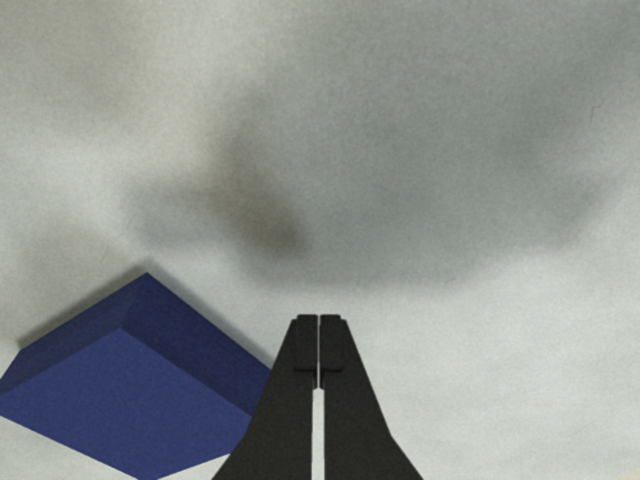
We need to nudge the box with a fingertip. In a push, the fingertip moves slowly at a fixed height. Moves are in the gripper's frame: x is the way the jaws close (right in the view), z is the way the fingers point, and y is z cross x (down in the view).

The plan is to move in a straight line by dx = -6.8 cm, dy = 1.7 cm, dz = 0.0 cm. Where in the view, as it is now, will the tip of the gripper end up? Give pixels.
(84, 362)

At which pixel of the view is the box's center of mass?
(146, 392)

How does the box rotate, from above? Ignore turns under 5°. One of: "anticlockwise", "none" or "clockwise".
anticlockwise

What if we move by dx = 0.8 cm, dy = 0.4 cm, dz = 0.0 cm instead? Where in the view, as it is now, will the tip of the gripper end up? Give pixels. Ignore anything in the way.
(348, 333)
